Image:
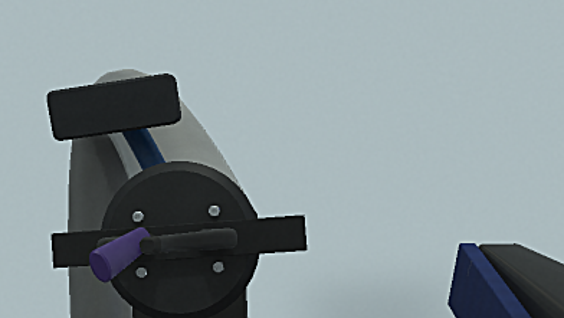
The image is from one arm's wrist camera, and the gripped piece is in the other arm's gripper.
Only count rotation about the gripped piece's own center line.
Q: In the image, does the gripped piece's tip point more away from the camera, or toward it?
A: toward

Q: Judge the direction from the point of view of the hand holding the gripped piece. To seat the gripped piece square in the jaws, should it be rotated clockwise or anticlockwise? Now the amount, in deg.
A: 21° anticlockwise

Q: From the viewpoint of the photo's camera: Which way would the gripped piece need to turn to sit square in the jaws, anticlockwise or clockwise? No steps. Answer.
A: clockwise
